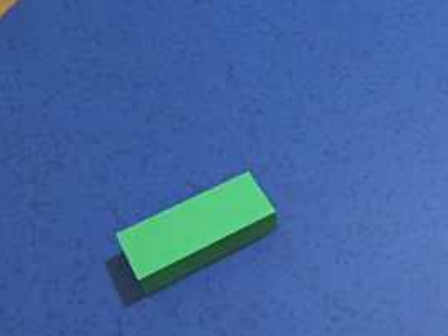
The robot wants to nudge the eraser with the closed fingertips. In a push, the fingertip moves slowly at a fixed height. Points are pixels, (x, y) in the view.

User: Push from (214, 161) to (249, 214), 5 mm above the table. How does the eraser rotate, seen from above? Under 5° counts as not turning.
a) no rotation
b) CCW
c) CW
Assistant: c
